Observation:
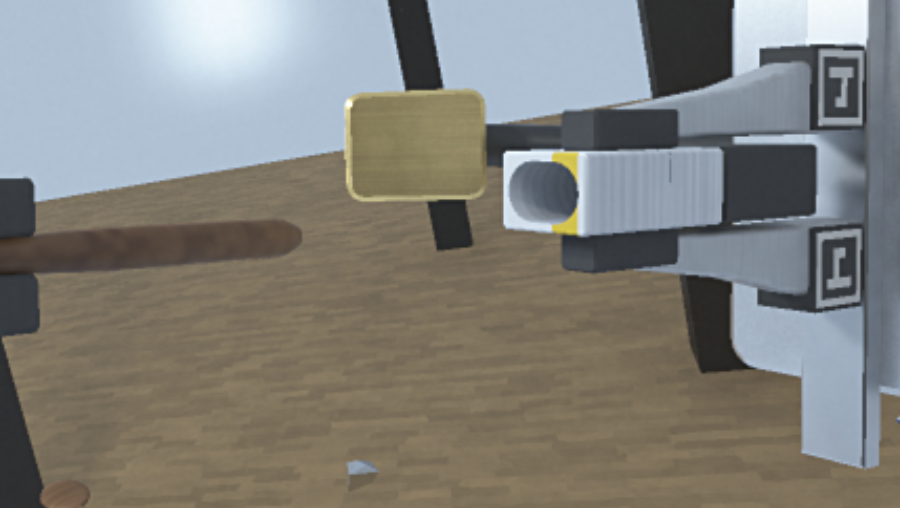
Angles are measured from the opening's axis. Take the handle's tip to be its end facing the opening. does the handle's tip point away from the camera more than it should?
yes
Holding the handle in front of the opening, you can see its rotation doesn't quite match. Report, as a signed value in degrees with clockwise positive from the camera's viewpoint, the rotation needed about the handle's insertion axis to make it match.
+4.6 degrees
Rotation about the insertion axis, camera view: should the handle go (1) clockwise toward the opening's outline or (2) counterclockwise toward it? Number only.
1
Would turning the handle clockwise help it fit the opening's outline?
Yes.
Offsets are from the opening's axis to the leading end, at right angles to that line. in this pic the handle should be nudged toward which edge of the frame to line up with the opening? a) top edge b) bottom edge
a
